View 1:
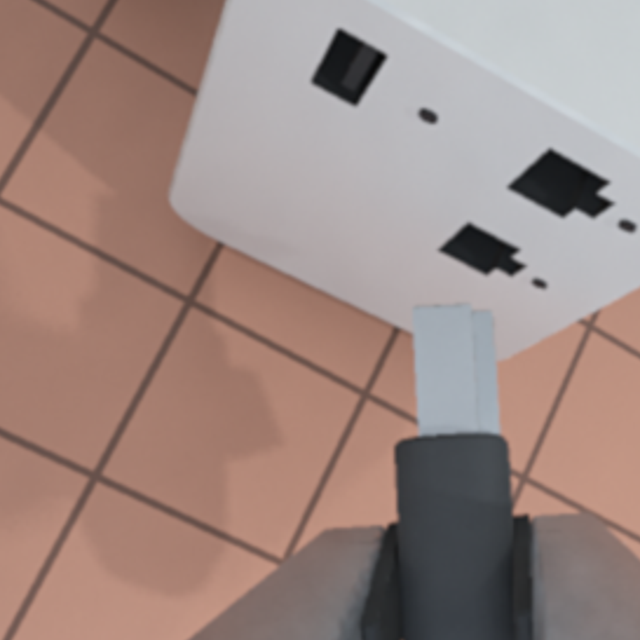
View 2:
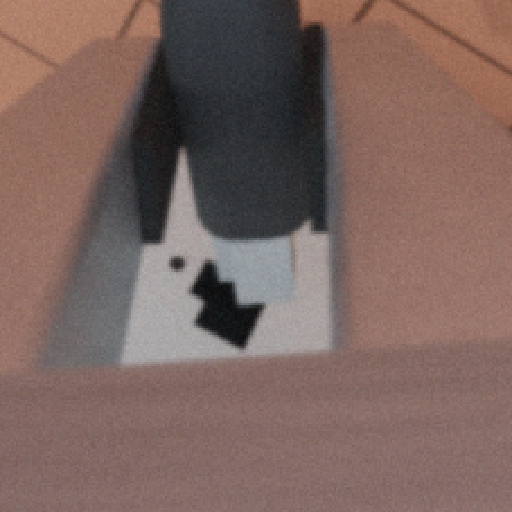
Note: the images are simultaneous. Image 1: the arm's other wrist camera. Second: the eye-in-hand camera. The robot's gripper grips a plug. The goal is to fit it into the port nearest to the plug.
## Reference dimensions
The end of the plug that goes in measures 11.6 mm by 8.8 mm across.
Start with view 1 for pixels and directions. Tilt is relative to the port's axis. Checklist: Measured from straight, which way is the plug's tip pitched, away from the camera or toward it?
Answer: The tip is pitched 3° toward the camera.
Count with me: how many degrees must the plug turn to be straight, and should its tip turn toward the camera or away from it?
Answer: 3 degrees, away from the camera.
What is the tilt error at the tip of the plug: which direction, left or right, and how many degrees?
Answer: Left, 24°
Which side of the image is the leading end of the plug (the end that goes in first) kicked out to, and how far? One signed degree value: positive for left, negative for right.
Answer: 24°
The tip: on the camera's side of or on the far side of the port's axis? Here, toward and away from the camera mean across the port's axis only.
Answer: Far side
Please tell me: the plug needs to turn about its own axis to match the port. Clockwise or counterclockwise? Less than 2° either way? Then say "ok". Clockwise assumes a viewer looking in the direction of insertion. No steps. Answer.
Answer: Clockwise
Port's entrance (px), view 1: (478, 250)
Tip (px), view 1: (446, 317)
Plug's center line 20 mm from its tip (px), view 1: (455, 486)
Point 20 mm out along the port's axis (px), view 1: (418, 401)
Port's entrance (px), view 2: (238, 297)
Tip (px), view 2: (267, 261)
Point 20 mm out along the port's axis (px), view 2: (291, 223)
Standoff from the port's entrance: 9 mm
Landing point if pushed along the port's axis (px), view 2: (244, 293)
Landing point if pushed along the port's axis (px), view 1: (472, 250)
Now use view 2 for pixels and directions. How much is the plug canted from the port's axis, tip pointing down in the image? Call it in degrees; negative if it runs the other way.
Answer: 6
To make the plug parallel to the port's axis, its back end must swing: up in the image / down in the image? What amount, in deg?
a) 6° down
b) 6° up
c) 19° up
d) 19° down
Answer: a
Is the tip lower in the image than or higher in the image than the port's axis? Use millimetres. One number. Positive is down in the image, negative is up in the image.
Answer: -1
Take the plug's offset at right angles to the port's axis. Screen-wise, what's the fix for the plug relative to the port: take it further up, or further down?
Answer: Take it further down on the screen.
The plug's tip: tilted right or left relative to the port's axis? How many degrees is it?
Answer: 23° right
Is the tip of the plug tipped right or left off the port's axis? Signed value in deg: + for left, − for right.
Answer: -23
